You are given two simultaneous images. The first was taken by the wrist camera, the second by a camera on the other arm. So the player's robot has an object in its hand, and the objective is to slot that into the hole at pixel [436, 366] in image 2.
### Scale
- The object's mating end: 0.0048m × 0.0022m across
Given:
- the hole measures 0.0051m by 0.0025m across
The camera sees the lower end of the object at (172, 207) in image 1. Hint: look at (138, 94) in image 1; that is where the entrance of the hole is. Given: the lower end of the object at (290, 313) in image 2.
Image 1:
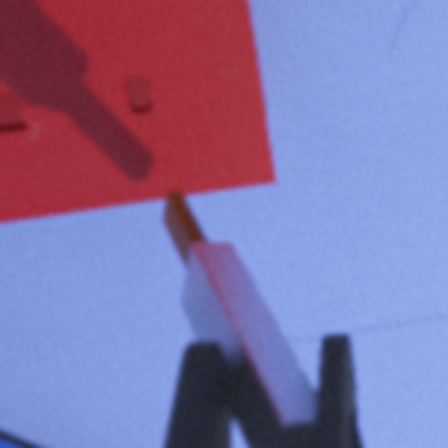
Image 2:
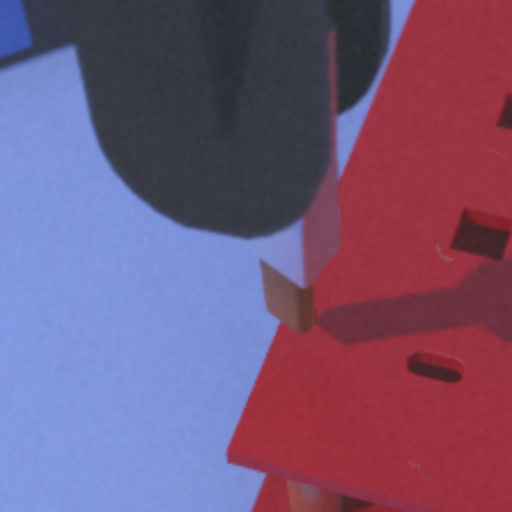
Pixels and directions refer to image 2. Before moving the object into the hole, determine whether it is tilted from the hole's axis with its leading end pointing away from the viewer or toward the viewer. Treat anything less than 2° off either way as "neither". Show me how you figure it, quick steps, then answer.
Leading end at (290, 313)
10 mm back along its center line: (286, 267)
If it were straight, that would be at (283, 238)
The difference has a component of 26.1 px toward the viewer
At about 10.27 px/mm, that's 26.1 / 10.27 = 2.5 mm
Its back end leans asin(2.5 / 10) = 14° that way, so its leading end points away from the viewer
=> Away

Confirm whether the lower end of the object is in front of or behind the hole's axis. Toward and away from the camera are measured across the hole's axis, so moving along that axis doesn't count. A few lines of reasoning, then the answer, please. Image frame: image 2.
Image 2: leading end at (290, 313), hole at (436, 366)
Image 1: leading end at (172, 207), hole at (138, 94)
Let g be the gap along the axis, d the offset away from image 2's camera, and s the offset to the right in image 2
s ≈ -12.2 mm
In image 2 it looks 3.8 mm out along the axis: 0.55 g + 0.83 d + 0.07 s = 3.8
In image 1 it looks 4.2 mm across the axis (right is positive): -0.86 d - 0.52 s = 4.2
Solving: g = 4.7 mm, d = 2.5 mm
=> Behind

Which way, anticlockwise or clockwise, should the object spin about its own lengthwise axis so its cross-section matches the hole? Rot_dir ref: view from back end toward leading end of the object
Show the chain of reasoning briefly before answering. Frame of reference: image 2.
Across its leading end, its midline runs from (268, 297) to (312, 329)
Matched to the hole, that would run from (264, 305) to (317, 321)
So it's rolled about 19° clockwise
=> Anticlockwise

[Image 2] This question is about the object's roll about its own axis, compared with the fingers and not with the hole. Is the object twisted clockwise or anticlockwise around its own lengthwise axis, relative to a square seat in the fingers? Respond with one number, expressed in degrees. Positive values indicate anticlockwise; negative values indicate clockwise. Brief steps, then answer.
Across its leading end, its midline runs from (268, 297) to (312, 329)
Square in the fingers, that would run from (264, 304) to (316, 322)
So it's rolled about 17° clockwise
=> -17

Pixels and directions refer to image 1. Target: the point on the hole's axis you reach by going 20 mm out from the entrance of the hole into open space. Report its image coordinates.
(134, 199)

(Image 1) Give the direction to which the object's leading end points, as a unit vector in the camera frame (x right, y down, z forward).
[-0.40, -0.43, 0.81]

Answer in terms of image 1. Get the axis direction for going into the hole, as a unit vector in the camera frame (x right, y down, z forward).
[-0.18, -0.56, 0.81]

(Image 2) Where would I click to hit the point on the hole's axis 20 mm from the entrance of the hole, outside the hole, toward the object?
(443, 216)

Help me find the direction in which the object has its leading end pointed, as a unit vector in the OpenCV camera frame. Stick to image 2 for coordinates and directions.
[-0.01, 0.27, 0.96]

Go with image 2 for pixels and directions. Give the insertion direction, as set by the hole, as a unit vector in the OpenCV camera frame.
[0.01, 0.50, 0.86]

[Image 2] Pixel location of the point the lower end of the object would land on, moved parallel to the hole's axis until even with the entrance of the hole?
(293, 344)

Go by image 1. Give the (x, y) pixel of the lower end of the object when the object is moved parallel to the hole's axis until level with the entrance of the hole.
(172, 185)
